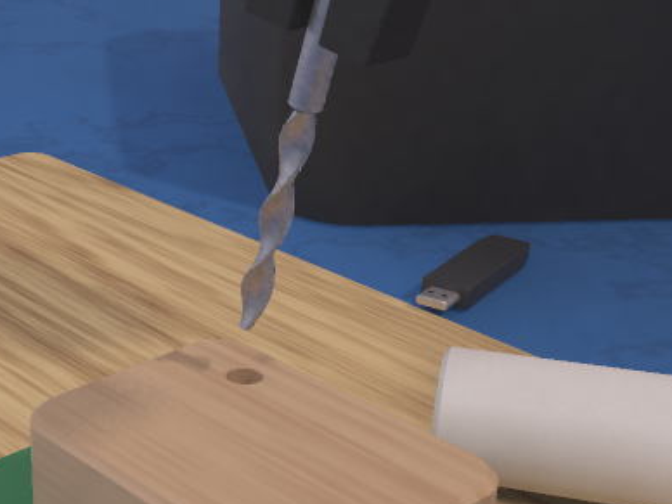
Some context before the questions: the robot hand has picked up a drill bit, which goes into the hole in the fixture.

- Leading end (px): (247, 322)
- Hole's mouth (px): (244, 375)
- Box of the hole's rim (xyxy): [226, 366, 262, 383]
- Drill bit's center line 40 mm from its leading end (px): (310, 84)
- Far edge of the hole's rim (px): (244, 367)
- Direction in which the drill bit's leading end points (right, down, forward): [-0.14, 0.83, 0.53]
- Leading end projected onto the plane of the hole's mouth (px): (245, 374)
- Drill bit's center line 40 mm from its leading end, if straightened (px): (257, 70)

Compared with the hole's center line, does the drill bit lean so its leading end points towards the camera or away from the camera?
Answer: Away

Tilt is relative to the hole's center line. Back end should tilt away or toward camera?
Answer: away

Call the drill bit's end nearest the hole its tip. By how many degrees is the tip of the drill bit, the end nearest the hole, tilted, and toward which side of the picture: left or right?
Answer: 11° to the left

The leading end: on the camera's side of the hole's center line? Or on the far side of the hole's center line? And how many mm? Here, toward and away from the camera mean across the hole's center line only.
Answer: Far side, 0.2 mm
